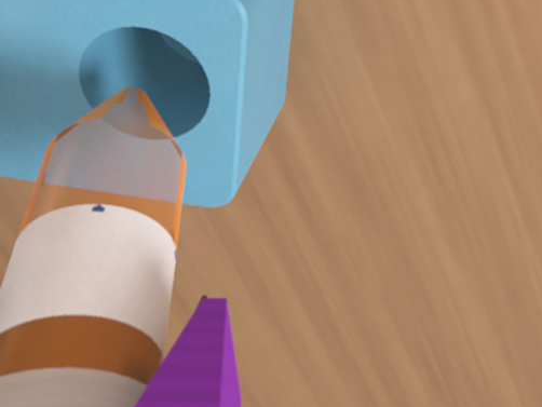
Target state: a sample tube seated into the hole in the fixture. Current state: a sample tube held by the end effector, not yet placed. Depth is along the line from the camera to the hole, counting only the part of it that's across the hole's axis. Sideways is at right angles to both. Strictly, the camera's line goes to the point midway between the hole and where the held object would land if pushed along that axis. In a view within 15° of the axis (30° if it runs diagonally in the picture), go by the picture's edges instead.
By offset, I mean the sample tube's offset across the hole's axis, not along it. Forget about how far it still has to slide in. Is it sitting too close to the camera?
No
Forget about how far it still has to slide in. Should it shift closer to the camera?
Yes
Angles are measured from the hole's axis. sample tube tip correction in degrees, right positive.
17
